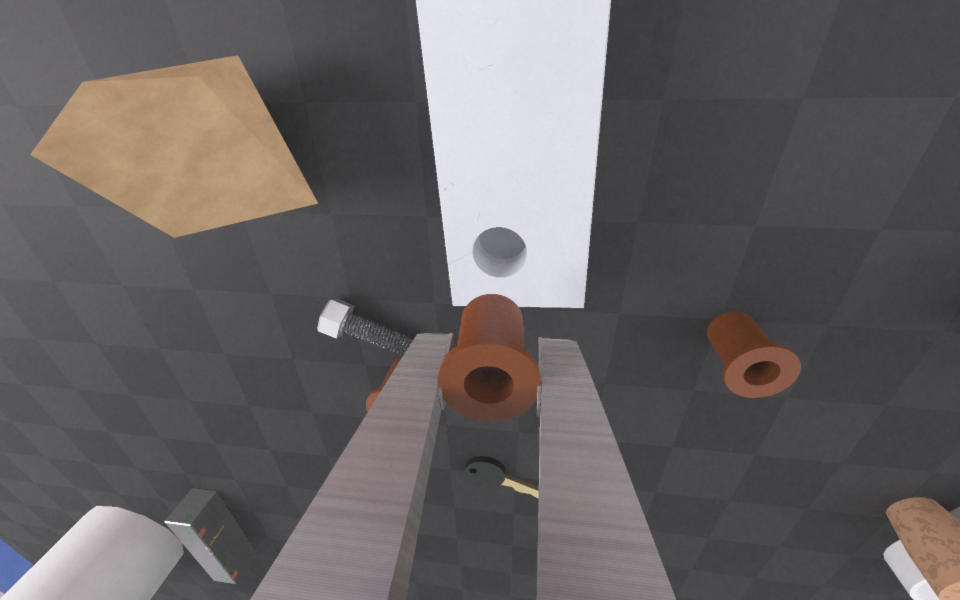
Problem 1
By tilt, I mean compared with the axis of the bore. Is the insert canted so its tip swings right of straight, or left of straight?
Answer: Left

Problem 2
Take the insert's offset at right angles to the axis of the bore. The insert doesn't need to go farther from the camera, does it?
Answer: No, it doesn't.

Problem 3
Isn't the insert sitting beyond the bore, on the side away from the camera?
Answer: Yes

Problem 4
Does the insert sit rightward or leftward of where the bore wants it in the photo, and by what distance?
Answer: Rightward, 1.7 mm

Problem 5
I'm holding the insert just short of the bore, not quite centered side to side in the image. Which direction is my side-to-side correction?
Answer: Leftward.

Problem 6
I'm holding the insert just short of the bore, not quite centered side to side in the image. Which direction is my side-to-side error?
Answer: Rightward.
